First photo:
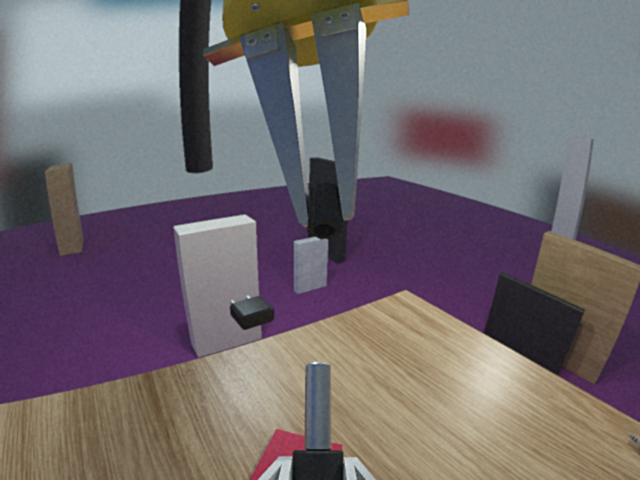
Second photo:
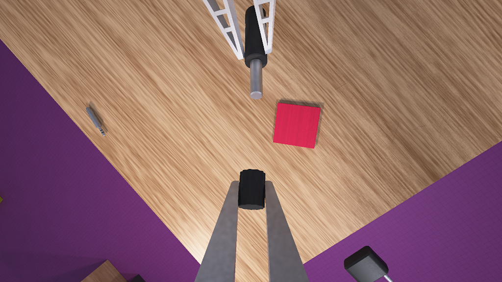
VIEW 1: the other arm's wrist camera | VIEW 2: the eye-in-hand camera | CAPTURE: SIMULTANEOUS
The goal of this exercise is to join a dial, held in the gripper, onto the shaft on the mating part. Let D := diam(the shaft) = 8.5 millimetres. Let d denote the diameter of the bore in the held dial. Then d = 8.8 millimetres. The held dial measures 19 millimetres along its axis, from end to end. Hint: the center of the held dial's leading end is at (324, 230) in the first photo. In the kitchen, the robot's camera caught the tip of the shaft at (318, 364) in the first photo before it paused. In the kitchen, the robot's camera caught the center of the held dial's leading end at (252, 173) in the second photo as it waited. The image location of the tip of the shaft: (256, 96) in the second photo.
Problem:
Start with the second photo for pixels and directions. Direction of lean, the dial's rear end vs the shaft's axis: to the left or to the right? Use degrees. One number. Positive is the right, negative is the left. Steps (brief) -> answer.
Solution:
Leading end at (252, 173)
10 mm back along its center line: (251, 190)
If it were straight, that would be at (252, 190)
The difference has a component of 0.9 px to the left
At about 1.84 px/mm, that's 0.9 / 1.84 = 0.5 mm
Its rear end leans asin(0.5 / 10) = 3° that way, so its leading end points to the right
Answer: -3

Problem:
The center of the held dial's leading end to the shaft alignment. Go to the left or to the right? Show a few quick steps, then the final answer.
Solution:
Leading end at (252, 173), shaft at (256, 96)
Gap along the axis ≈ 52.9 mm
Pushed straight on, it lands at (252, 96)
Its miss has a component of 3.7 px to the left
Scale that way ≈ 1.54 px/mm
Offset = 3.7 / 1.54 = 2.4 mm
Answer: right

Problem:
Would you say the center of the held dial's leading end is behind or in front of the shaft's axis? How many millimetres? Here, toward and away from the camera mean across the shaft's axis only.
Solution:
0.0 mm
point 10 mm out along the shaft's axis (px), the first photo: (318, 335)
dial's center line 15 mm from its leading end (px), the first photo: (326, 200)
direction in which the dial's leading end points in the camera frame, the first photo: [-0.05, 0.85, -0.52]
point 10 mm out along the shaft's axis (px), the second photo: (256, 109)
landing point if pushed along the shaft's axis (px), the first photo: (325, 363)
